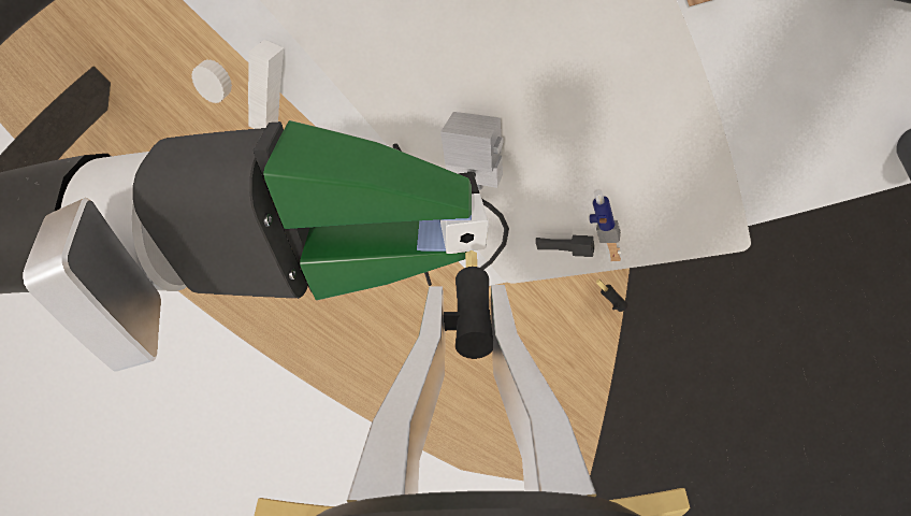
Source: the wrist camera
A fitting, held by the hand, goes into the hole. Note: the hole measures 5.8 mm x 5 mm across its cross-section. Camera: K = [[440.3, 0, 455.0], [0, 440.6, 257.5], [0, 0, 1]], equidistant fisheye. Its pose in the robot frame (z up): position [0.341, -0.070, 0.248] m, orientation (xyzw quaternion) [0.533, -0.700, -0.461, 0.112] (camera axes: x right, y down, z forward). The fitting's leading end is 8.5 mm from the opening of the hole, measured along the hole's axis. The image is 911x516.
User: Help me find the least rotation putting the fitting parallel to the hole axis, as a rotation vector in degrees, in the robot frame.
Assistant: [4, -14, -7]
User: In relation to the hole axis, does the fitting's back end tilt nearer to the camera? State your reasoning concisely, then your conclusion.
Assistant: If it were straight, the fitting would be seen about 52° from end-on
It's seen about 38° from end-on
Its back end leans 52 - 38 = 14° nearer to the camera, so its tip points further from the camera
So: yes
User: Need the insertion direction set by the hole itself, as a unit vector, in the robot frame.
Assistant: [0.17, 0.46, -0.87]
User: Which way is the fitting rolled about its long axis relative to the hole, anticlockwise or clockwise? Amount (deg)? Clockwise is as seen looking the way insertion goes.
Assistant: Unclear from this view: somewhere between 24° clockwise and 7° anticlockwise. I'd look again from closer, or from another side.
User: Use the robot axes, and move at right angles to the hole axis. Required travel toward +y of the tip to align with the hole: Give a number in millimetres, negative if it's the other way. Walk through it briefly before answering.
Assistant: Move to the right ≈ 0.0 mm, along [-0.21, -0.85, -0.49]
Move further from the camera ≈ 0.0 mm, along [-0.96, 0.27, -0.04]
y: 0.0 × -0.85 + 0.0 × 0.27 = 0.0 mm
So: 0.0
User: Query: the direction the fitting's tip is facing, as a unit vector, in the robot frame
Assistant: [-0.11, 0.41, -0.91]
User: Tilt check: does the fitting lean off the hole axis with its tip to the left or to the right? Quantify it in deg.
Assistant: right, 7°
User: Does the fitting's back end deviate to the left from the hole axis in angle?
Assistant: yes
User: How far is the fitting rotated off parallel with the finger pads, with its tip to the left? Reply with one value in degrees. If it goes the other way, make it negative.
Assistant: 0
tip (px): [471, 255]
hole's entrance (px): [467, 238]
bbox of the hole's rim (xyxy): [460, 233, 473, 242]
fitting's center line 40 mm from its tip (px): [474, 334]
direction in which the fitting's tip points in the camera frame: [0.00, -0.62, 0.79]
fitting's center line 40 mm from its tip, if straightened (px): [494, 348]
